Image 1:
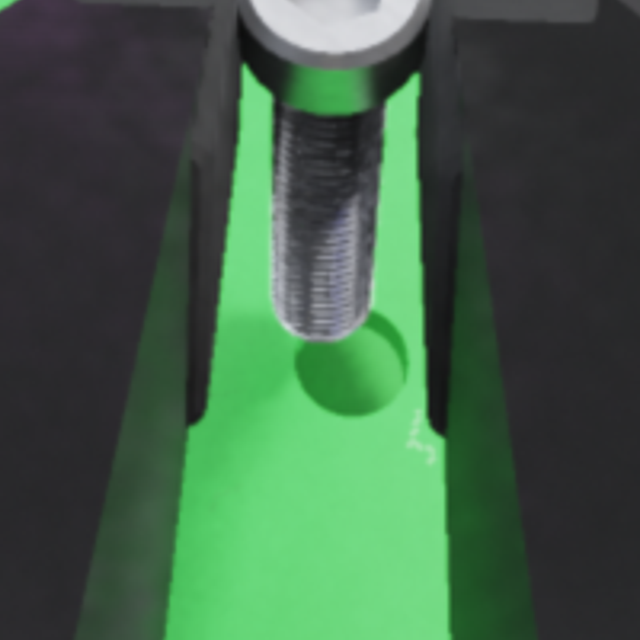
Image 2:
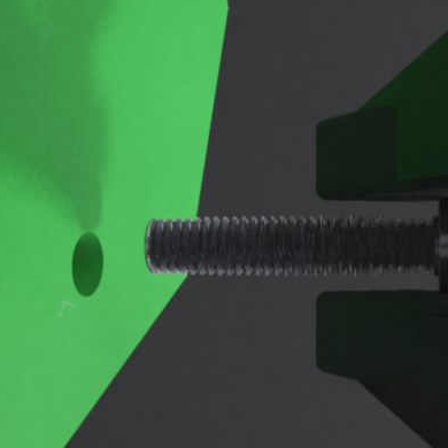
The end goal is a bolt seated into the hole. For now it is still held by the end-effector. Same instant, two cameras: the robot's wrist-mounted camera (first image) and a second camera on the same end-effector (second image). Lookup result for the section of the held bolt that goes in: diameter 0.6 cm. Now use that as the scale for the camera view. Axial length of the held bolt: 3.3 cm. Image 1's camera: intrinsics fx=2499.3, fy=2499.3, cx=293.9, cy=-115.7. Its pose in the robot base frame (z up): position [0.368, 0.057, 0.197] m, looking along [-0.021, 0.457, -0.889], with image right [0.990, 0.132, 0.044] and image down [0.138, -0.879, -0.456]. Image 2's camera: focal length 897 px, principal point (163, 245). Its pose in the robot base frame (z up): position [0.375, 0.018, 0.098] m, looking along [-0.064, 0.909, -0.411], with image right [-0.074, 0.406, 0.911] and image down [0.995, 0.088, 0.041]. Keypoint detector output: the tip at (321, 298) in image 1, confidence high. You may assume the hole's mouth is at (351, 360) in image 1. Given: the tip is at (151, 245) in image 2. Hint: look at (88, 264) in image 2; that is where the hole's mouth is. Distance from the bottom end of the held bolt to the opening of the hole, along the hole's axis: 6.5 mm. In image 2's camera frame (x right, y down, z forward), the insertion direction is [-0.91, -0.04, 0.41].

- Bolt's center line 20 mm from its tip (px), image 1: (328, 120)
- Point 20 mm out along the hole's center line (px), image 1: (376, 251)
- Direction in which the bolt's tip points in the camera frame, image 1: [-0.01, 0.59, 0.81]
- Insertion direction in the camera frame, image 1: [-0.04, 0.46, 0.89]
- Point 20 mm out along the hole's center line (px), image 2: (271, 274)
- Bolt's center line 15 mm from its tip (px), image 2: (296, 245)
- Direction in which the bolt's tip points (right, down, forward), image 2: [-0.96, 0.00, 0.27]
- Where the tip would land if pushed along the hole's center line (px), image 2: (96, 243)
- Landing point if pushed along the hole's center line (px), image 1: (315, 331)
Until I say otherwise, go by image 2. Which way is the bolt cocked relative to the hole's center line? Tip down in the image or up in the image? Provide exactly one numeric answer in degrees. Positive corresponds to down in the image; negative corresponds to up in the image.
3
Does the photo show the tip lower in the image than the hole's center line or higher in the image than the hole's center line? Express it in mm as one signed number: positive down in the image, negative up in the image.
-2.3
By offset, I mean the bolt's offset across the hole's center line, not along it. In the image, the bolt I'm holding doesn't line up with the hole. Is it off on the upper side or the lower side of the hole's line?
upper
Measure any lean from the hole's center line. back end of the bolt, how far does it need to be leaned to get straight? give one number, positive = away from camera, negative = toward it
-9°
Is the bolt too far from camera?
Yes
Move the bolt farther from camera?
No
